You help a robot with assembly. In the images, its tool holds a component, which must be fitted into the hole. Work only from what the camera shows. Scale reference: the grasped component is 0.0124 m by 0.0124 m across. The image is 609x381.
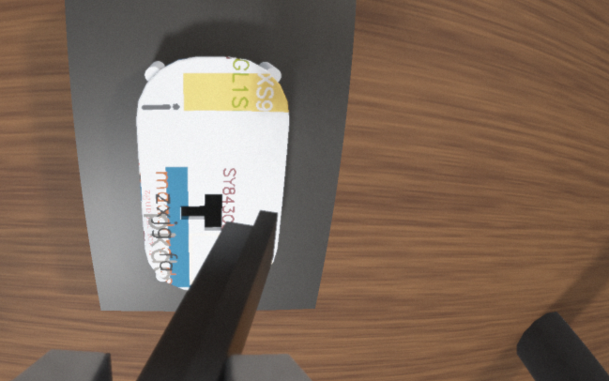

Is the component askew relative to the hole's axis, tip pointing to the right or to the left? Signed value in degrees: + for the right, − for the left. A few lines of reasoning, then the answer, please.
Tip at (250, 231)
30 mm back along its center line: (215, 310)
If it were straight, that would be at (269, 312)
The difference has a component of 52.8 px to the left
At about 5.45 px/mm, that's 52.8 / 5.45 = 9.7 mm
Its back end leans asin(9.7 / 30) = 19° that way, so its tip points to the right
Final answer: 19

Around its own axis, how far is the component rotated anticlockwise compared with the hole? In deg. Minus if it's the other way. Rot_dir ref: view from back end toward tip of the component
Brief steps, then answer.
Across its tip, its midline runs from (226, 227) to (276, 235)
Matched to the hole, that would run from (226, 227) to (276, 235)
So it's rolled about 0°
Final answer: 0

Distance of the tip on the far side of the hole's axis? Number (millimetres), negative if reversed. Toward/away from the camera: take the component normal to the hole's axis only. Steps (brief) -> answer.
Tip at (250, 231), hole at (201, 212)
Gap along the axis ≈ 38.2 mm
Pushed straight in, it lands at (237, 172)
Its miss has a component of 35.8 px nearer to the camera
Scale that way ≈ 2.75 px/mm
Offset = 35.8 / 2.75 = 13.0 mm
Final answer: -13.0
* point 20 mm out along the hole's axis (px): (202, 243)
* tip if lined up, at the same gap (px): (203, 280)
